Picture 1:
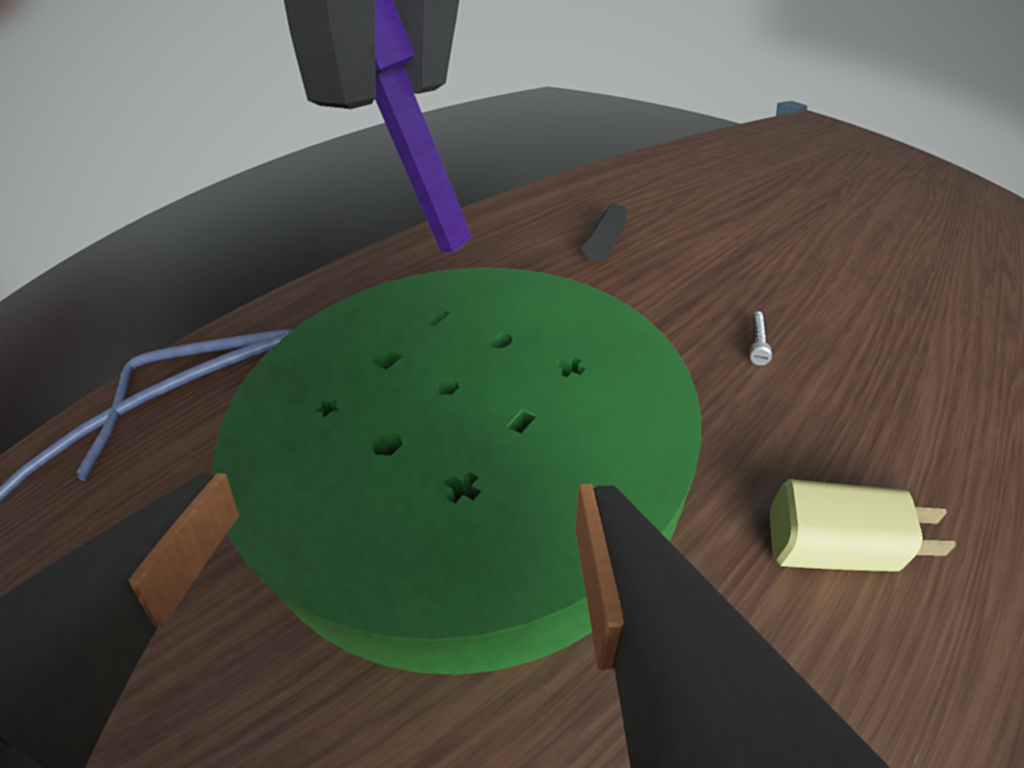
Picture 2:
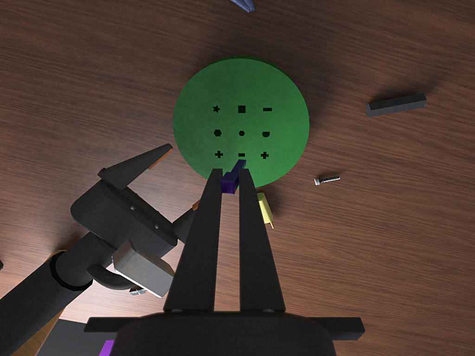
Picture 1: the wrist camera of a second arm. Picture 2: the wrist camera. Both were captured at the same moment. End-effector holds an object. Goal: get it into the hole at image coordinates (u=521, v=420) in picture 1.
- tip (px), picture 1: (456, 244)
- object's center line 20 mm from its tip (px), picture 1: (425, 170)
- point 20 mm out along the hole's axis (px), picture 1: (518, 366)
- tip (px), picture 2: (242, 161)
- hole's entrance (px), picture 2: (241, 154)
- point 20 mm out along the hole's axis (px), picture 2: (240, 163)
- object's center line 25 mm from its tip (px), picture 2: (237, 169)
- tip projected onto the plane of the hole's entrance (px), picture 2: (244, 140)
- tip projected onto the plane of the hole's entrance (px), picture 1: (476, 391)
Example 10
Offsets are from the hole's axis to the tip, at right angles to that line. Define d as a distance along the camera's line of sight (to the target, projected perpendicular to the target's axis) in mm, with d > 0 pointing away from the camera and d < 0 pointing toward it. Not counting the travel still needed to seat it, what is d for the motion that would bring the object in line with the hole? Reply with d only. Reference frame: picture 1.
-14
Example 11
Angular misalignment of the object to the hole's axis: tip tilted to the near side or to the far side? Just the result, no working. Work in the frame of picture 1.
near side
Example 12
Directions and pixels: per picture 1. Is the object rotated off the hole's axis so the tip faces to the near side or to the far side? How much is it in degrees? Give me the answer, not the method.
2.2° to the near side
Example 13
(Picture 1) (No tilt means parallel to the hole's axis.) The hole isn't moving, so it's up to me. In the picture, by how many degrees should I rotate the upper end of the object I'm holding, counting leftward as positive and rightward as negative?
-13.9°
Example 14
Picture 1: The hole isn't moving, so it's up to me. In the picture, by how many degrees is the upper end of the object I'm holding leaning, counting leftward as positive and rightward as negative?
13.9°
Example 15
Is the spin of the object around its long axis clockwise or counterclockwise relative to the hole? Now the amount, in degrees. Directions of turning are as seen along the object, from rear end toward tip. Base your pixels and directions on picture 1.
0.7° clockwise
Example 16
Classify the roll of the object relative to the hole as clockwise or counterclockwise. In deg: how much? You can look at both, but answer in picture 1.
0.7° clockwise
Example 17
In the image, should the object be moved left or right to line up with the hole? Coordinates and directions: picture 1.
Right
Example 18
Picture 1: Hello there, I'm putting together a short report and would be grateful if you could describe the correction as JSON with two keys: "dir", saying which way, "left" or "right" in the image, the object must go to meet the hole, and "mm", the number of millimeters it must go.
{"dir": "right", "mm": 12}
